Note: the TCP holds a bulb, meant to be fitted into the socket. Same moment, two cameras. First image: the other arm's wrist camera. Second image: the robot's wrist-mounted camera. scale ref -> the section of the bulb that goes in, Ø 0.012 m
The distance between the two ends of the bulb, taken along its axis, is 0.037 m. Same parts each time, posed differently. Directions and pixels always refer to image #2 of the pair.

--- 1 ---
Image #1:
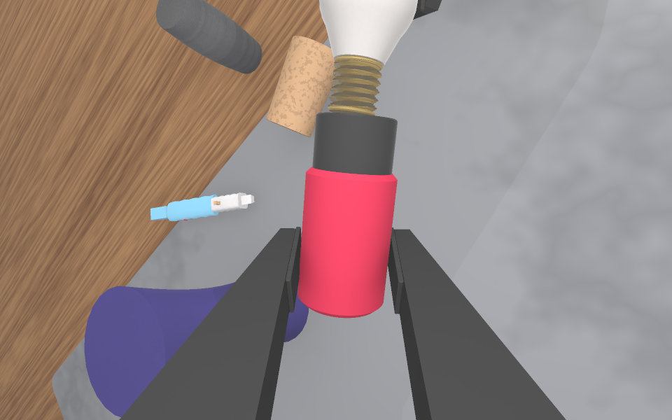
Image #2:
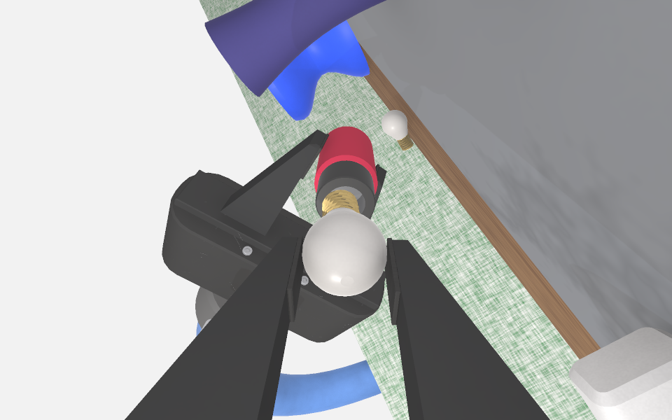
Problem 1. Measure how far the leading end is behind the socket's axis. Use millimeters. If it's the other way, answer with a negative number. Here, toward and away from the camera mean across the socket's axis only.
0
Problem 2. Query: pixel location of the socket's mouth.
[345, 204]
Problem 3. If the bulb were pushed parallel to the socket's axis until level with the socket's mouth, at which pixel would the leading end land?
[340, 204]
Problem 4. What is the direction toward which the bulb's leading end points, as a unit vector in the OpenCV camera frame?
[-0.04, -0.51, 0.86]

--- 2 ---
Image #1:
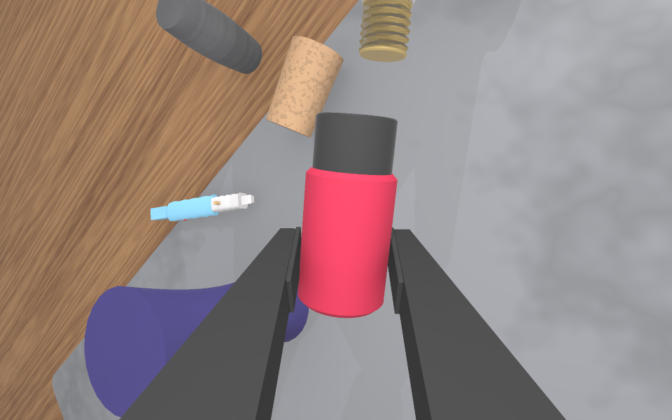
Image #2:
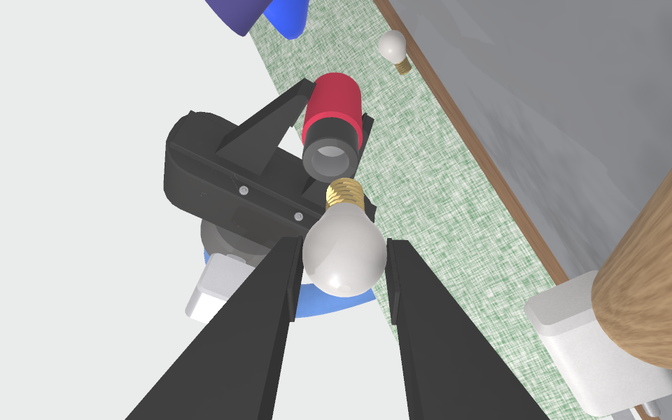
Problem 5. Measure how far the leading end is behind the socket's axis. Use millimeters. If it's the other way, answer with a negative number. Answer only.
0
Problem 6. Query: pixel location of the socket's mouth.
[330, 161]
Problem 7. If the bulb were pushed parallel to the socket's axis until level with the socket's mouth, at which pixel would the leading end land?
[345, 163]
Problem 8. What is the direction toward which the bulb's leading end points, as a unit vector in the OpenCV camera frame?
[0.03, -0.68, 0.73]
